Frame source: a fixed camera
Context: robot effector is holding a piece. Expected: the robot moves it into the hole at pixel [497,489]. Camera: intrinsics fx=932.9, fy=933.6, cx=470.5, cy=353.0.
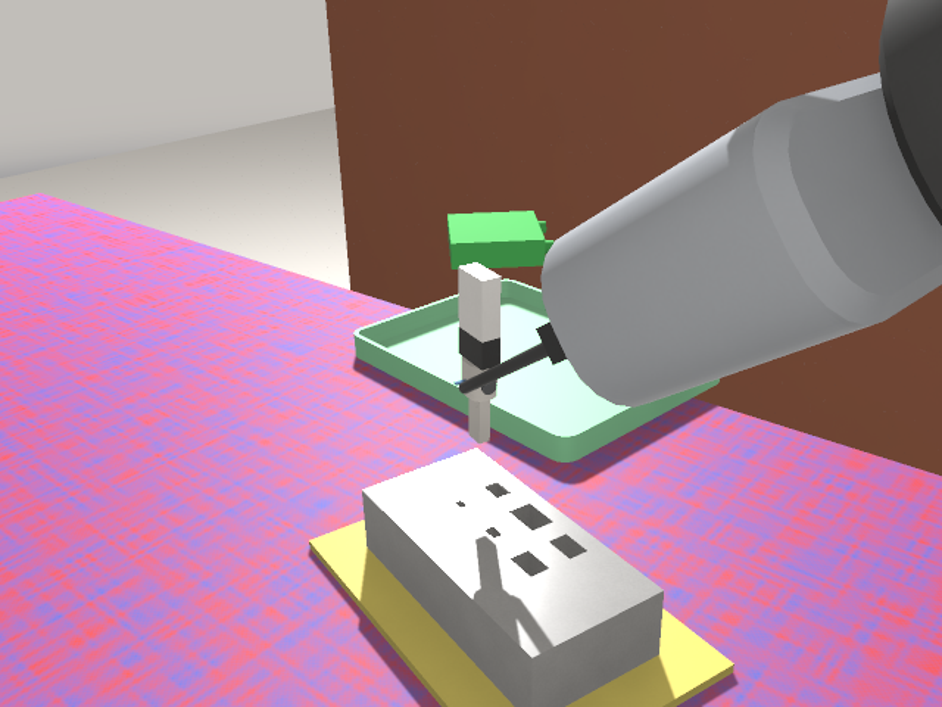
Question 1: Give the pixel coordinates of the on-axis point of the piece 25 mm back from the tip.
[479, 373]
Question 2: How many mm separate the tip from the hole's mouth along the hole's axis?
20.8 mm
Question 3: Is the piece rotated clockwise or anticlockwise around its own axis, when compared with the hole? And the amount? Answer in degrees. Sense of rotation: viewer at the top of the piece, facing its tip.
Hard to tell from this view: somewhere between 20.0 degrees clockwise and 12.0 degrees anticlockwise. I'd look again from closer, or from another side.
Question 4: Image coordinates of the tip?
[479, 438]
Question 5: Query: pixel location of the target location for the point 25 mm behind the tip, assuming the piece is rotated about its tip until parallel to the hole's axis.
[477, 372]
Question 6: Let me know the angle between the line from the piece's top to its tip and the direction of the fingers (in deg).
52.1
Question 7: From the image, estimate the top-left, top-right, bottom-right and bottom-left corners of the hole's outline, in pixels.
[484, 487], [496, 482], [509, 492], [497, 497]
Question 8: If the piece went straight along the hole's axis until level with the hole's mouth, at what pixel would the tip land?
[480, 489]
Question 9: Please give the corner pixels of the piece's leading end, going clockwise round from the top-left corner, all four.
[468, 435], [478, 431], [489, 440], [479, 444]
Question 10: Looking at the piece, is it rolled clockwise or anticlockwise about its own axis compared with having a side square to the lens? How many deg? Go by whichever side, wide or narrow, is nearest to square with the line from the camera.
Unclear from this view: somewhere between 24.0 degrees anticlockwise and 56.0 degrees anticlockwise. I'd look again from closer, or from another side.
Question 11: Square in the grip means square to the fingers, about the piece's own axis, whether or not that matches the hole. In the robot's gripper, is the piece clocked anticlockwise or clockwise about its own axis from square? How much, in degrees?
Hard to tell from this view: probably between 24.0 degrees clockwise and 8.0 degrees anticlockwise. A closer look or another angle would help.
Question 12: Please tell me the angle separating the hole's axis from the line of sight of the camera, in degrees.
56.6
